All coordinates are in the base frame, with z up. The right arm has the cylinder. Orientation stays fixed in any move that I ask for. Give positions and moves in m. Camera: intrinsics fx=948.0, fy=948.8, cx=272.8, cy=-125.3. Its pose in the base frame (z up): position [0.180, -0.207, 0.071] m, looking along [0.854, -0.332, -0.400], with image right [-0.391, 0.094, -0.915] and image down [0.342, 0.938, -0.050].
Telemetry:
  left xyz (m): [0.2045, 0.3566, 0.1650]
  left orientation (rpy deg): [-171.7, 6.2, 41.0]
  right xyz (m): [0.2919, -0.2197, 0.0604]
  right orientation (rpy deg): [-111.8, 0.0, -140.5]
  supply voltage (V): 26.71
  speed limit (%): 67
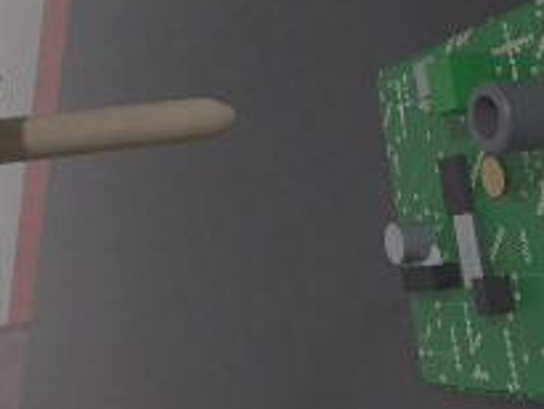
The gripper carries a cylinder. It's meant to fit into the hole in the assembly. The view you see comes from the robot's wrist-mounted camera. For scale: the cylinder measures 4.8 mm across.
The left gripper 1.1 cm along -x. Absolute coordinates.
[0.1935, 0.3566, 0.1650]
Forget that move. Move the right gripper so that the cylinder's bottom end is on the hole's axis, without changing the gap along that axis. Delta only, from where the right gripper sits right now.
[0.0017, 0.0019, 0.0000]
